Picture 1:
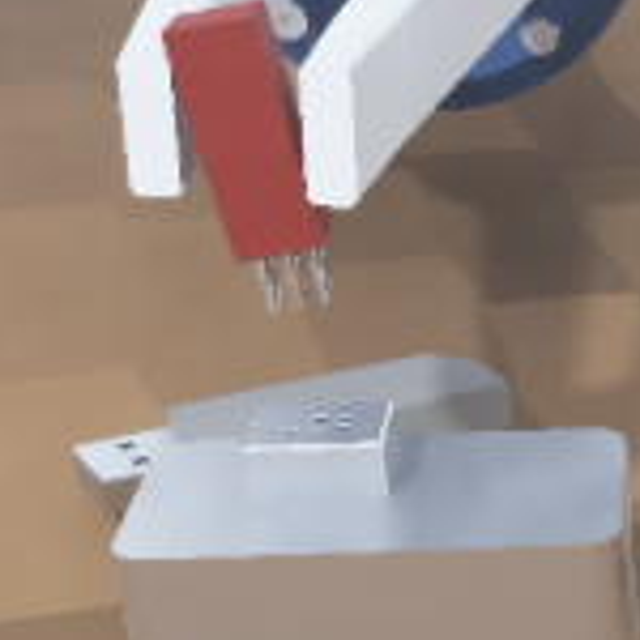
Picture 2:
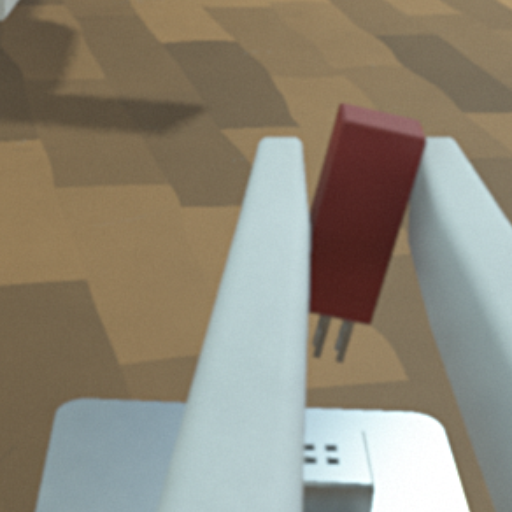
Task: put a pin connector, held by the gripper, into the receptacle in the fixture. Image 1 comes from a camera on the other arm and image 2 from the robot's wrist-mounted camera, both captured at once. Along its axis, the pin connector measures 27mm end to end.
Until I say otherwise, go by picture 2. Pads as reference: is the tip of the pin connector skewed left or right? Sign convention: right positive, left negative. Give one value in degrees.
-13

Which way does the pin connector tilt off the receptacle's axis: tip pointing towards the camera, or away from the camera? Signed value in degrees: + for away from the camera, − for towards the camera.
-1

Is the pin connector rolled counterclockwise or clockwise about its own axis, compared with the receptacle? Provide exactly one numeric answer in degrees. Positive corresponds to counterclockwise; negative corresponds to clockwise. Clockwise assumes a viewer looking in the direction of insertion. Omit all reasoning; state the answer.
-2

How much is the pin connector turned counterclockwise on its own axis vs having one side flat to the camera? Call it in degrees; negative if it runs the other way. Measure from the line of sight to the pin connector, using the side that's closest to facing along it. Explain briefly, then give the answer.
Across its tip, its midline runs from (289, 345) to (341, 355)
Square to the camera, that would run from (290, 342) to (341, 358)
So it's rolled about 10° counterclockwise
Final answer: 10

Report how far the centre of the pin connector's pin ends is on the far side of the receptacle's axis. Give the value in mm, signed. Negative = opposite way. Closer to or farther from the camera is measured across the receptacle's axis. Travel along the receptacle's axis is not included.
0.9

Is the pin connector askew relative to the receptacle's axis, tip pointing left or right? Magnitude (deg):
9 degrees left

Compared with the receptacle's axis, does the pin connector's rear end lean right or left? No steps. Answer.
right
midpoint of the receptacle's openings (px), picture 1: (318, 424)
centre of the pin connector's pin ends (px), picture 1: (303, 302)
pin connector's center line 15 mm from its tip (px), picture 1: (254, 147)
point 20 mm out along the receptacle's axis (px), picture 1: (289, 223)
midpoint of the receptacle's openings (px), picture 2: (309, 453)
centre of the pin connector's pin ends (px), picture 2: (315, 350)
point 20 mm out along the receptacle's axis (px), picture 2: (326, 294)
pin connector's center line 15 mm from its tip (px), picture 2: (351, 227)
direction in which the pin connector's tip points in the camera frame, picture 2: [-0.23, 0.90, 0.38]
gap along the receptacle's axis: 12.7 mm
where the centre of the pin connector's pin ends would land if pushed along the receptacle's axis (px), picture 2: (305, 448)
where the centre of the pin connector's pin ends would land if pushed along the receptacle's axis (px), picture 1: (321, 427)
